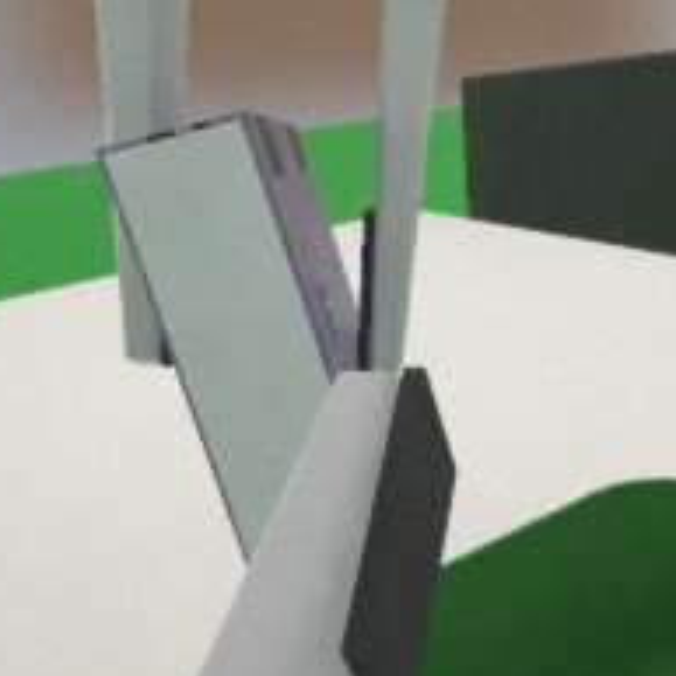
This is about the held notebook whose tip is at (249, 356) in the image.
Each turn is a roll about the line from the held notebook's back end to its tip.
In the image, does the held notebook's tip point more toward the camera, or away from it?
toward
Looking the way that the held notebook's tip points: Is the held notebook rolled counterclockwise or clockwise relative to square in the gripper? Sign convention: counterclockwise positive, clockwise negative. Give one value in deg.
-20
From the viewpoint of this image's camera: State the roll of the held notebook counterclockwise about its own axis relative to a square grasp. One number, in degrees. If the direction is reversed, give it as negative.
20
